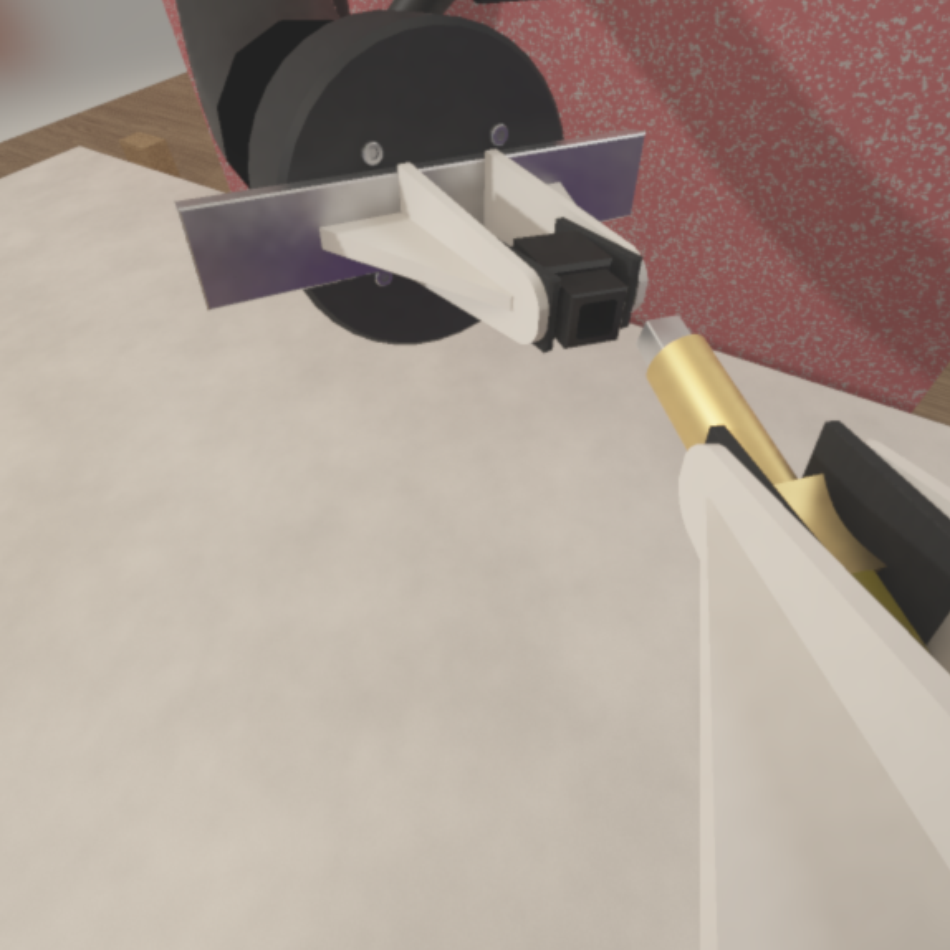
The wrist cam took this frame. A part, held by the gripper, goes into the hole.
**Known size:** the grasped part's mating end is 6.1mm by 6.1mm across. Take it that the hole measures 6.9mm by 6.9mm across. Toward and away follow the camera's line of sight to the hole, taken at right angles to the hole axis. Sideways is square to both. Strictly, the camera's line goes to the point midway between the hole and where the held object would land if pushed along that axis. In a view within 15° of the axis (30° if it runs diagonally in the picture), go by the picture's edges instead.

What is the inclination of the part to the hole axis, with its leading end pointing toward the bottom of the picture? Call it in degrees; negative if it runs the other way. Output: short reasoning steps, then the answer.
Leading end at (656, 329)
10 mm back along its center line: (684, 375)
If it were straight, that would be at (692, 361)
The difference has a component of 16.1 px toward the bottom of the picture
At about 6.8 px/mm, that's 16.1 / 6.8 = 2.4 mm
Its tail end leans asin(2.4 / 10) = 14° that way, so its leading end points toward the top of the picture
=> -14
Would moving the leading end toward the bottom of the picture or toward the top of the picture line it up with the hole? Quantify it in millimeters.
5.4 mm down
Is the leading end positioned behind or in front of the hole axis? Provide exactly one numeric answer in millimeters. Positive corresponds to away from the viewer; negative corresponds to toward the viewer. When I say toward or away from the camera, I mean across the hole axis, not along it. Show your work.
Leading end at (656, 329), hole at (596, 319)
Gap along the axis ≈ 5.6 mm
Pushed straight in, it lands at (638, 314)
Its miss has a component of 26.2 px away from the viewer
Scale that way ≈ 4.27 px/mm
Offset = 26.2 / 4.27 = 6.1 mm
=> 6.1
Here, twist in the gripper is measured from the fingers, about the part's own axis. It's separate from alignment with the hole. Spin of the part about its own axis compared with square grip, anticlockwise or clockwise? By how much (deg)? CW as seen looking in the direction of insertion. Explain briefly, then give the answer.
Across its leading end, its midline runs from (639, 332) to (673, 327)
Square in the fingers, that would run from (639, 332) to (673, 326)
So it's rolled about 1° clockwise
=> 1° clockwise
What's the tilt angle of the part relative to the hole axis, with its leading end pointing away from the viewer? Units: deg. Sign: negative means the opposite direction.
-11
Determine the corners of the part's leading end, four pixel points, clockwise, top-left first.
(645, 319), (679, 314), (667, 339), (634, 344)
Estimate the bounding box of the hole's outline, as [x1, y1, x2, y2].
[575, 298, 617, 340]
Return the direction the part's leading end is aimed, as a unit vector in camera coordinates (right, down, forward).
[-0.23, -0.79, 0.56]
